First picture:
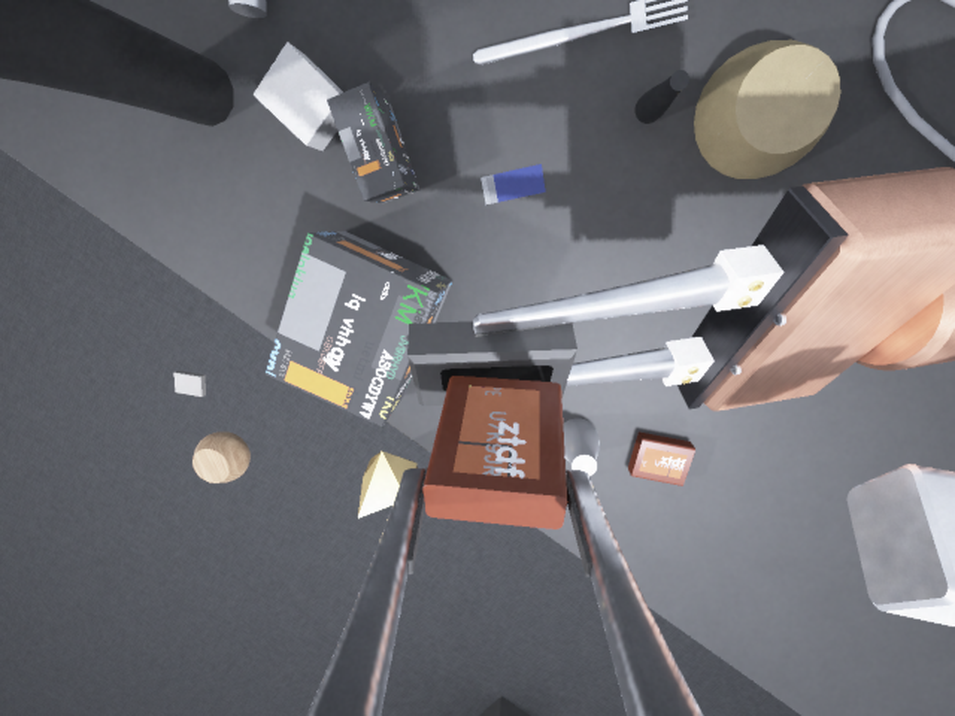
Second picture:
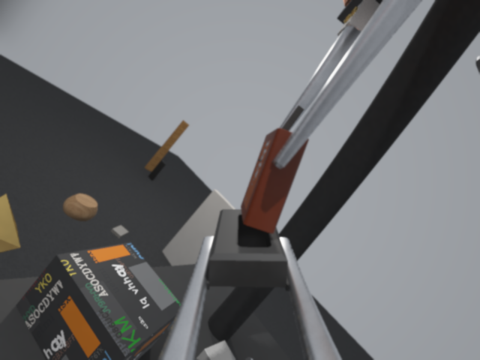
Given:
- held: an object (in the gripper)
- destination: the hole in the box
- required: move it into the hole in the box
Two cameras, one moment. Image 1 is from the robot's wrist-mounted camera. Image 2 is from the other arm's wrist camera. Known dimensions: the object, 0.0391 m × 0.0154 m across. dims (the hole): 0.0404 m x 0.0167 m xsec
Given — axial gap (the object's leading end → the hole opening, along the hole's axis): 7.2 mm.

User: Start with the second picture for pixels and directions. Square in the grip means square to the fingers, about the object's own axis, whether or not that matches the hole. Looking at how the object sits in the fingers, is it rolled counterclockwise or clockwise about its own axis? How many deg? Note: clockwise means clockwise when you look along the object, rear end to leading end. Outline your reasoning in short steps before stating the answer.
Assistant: Across its leading end, its midline runs from (241, 213) to (268, 222)
Square in the fingers, that would run from (241, 213) to (268, 222)
So it's rolled about 0°
Answer: 0 degrees
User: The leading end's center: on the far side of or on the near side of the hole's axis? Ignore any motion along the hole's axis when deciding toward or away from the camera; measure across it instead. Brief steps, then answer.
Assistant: The second picture: leading end at (254, 218), hole at (252, 228)
The first picture: leading end at (504, 395), hole at (496, 379)
Let g be the gap along the axis, d the offset away from the second picture's camera, and s the offset to the right in the second picture
s ≈ 1.0 mm
In the second picture it looks 5.5 mm out along the axis: 0.9 g + 0.44 d = 5.5
In the first picture it looks 2.4 mm across the axis (right is positive): -0.99 d + 0.14 s = 2.4
Solving: g = 7.2 mm, d = -2.3 mm
Answer: near side
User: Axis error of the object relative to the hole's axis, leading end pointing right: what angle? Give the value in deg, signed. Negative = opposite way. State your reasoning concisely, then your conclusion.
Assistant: Leading end at (254, 218)
30 mm back along its center line: (273, 166)
If it were straight, that would be at (256, 163)
The difference has a component of 17.7 px right
At about 1.92 px/mm, that's 17.7 / 1.92 = 9.2 mm
Its rear end leans asin(9.2 / 30) = 18° that way, so its leading end points left
Answer: -18
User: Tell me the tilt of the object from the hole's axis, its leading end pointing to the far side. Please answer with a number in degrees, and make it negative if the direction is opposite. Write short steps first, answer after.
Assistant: If it were straight, the object would be seen about 66° from end-on
It's seen about 77° from end-on
Its rear end leans 77 - 66 = 11° to the far side, so its leading end points to the near side
Answer: -11
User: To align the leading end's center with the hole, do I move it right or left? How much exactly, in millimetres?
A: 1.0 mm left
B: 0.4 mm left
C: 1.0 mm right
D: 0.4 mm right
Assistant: A
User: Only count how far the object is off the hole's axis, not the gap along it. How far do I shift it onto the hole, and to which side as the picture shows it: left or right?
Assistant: 1.0 mm to the left
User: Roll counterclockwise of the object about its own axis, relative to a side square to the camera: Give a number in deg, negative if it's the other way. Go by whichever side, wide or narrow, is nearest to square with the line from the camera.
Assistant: 11
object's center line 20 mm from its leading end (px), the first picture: (500, 436)
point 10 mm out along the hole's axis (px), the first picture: (498, 403)
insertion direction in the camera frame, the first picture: [-0.04, -0.83, 0.55]
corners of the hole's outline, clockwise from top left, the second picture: (238, 214), (264, 214), (272, 247), (237, 247)
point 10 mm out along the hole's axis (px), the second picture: (253, 211)
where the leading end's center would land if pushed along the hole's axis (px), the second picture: (254, 230)
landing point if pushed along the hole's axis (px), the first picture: (502, 377)
